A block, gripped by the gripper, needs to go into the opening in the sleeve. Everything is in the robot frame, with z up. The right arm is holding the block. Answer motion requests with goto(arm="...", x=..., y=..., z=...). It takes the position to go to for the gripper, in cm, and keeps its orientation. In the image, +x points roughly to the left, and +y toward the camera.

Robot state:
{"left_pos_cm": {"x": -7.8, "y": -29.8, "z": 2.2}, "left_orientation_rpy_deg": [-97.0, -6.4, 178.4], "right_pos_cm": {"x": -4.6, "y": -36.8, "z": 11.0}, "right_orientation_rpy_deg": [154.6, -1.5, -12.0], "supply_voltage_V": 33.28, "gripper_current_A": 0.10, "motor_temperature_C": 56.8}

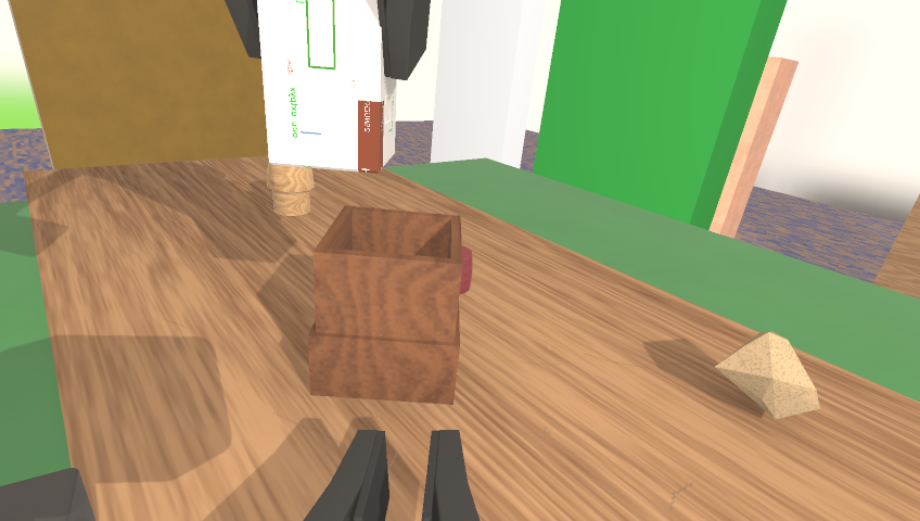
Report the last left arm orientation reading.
[-97.0, -6.4, 178.4]

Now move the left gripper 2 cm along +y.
goto(arm="left", x=-7.8, y=-27.8, z=2.2)
